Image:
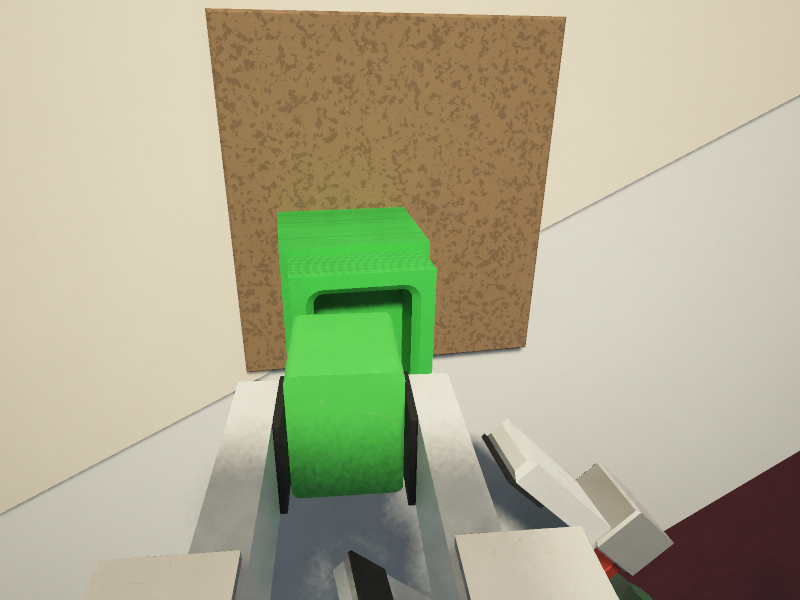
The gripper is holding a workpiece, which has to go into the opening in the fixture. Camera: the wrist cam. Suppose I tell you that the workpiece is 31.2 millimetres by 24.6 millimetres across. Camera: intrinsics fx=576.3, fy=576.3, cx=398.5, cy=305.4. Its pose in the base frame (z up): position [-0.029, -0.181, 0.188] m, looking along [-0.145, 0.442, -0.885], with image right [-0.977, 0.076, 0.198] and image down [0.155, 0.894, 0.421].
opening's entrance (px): (365, 350)
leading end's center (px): (344, 368)
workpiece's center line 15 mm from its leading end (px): (345, 400)
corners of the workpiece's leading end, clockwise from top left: (292, 315), (392, 312), (391, 416), (299, 421)
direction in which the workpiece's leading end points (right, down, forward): [-0.10, -0.40, 0.91]
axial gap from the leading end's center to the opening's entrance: 4.8 mm
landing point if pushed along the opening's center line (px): (342, 359)

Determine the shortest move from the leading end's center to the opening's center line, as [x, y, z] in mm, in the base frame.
[-6.4, -1.5, 0.0]

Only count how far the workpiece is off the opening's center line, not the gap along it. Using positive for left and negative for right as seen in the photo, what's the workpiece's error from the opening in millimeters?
+6.5 mm

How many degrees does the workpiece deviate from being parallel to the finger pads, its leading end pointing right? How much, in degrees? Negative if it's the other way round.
0

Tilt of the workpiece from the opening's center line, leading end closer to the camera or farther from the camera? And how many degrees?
3° farther

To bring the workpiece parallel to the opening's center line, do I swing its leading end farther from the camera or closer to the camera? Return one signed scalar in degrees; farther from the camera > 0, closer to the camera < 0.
-3

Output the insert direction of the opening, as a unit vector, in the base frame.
[0.00, 0.00, -1.00]

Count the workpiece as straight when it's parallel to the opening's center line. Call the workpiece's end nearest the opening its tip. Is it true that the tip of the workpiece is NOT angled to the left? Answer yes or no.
yes

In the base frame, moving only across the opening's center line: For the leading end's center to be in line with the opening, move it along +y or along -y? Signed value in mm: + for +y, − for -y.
-1.5

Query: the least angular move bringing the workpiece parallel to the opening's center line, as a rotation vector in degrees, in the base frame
[-2, -5, 0]
